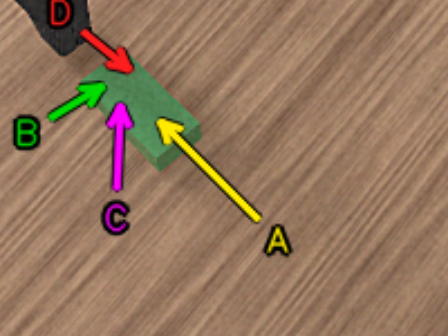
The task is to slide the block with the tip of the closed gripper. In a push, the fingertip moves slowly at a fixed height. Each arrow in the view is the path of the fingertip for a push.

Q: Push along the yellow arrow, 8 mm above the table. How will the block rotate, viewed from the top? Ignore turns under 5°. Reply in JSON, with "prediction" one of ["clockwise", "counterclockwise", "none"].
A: {"prediction": "none"}
